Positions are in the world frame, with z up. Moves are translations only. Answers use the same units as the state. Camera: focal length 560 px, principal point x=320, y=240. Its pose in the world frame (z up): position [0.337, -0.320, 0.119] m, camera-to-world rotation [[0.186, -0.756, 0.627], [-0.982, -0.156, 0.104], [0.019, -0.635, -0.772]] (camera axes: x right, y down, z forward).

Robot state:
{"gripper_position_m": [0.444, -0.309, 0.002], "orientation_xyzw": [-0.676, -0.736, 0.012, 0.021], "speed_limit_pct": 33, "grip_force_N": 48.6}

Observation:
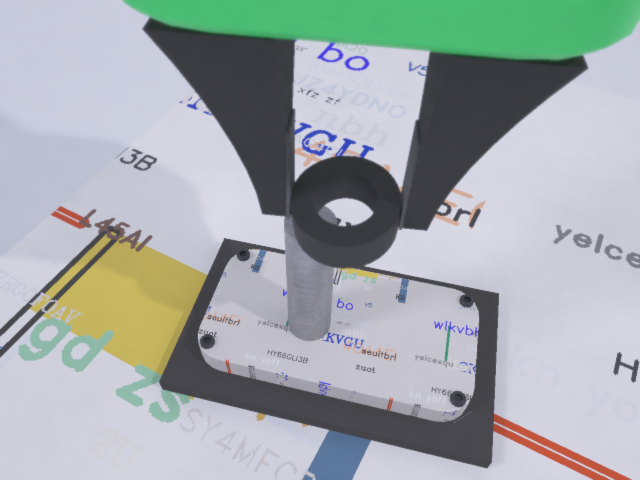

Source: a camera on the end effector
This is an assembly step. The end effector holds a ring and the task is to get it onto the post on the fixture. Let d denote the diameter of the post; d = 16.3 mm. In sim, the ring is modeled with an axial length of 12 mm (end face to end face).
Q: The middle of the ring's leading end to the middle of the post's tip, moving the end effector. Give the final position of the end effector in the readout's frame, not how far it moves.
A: [0.449, -0.298, -0.006]

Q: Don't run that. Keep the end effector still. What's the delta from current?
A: [0.000, 0.000, 0.000]
